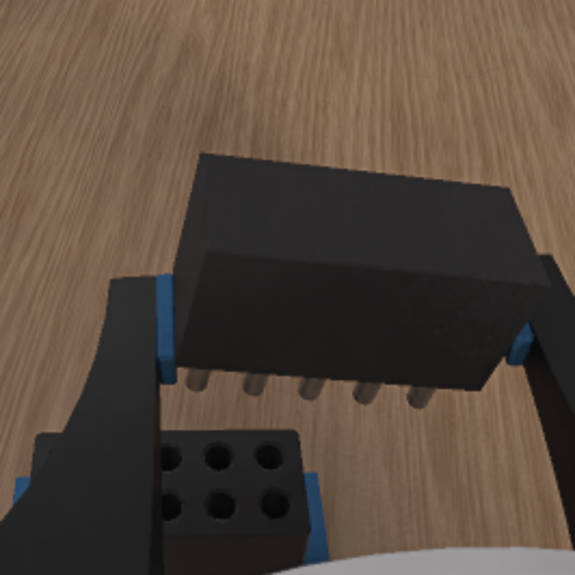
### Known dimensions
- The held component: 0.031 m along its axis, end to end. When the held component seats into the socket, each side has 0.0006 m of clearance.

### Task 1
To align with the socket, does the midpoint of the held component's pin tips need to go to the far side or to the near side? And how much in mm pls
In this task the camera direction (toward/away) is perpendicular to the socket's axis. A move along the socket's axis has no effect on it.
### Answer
9.7 mm to the near side
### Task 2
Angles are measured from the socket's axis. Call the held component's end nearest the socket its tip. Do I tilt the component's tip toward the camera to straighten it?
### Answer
No.
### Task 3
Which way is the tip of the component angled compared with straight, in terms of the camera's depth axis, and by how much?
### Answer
Toward the camera, 1.7°
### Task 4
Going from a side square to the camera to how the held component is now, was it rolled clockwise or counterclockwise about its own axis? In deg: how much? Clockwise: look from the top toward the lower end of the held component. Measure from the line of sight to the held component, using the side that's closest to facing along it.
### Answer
25.4° counterclockwise
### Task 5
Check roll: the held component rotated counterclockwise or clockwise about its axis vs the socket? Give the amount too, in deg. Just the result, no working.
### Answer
0.0°
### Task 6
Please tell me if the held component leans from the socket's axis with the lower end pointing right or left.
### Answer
Left
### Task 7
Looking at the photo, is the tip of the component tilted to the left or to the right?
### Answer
To the left.
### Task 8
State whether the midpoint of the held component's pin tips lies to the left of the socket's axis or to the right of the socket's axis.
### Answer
Right
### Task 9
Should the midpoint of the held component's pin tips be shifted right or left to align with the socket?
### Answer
Left
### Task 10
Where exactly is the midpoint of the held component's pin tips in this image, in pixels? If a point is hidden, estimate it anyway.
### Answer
(305, 367)
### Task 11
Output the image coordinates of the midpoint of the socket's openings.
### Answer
(167, 480)
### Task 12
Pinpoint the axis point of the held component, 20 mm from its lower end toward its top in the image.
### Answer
(345, 275)
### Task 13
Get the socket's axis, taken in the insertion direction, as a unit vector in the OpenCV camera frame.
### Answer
[-0.01, 0.72, 0.69]
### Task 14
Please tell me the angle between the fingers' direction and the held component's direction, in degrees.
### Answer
90.6
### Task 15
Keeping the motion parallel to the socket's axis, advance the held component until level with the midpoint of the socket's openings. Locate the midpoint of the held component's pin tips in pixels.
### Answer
(292, 438)
